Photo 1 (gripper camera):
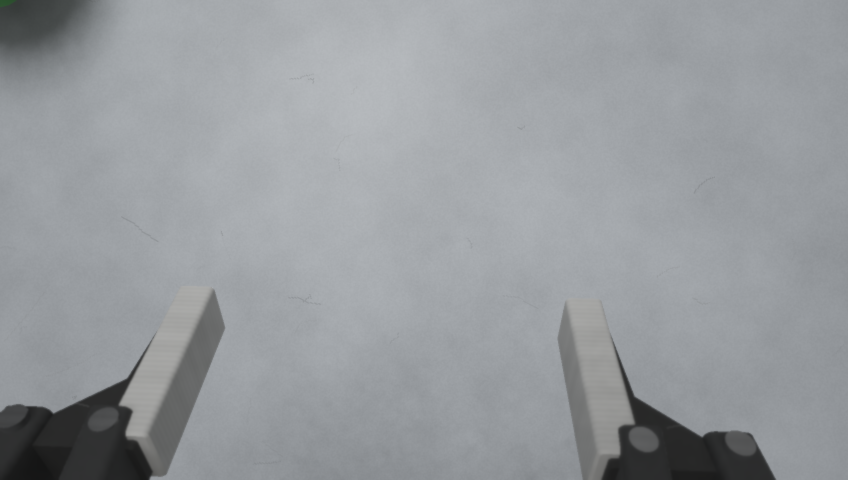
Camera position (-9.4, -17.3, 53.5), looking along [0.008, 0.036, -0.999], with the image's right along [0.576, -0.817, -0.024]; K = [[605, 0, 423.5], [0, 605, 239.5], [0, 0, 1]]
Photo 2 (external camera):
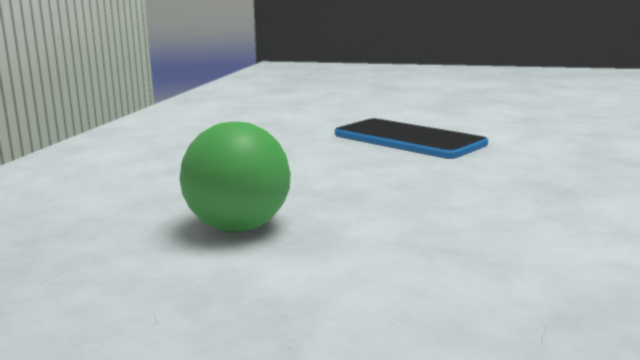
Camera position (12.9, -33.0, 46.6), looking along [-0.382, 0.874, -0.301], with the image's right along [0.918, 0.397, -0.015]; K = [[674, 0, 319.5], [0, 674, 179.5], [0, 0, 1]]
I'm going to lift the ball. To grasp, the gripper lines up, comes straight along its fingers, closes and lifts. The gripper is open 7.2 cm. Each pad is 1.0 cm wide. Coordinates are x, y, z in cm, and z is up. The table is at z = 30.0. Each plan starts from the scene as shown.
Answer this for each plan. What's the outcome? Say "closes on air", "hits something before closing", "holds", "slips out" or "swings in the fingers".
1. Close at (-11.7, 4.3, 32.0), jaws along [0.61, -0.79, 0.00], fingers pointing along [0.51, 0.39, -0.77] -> hits something before closing
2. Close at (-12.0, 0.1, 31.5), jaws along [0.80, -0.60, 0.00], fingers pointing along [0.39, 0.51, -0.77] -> closes on air
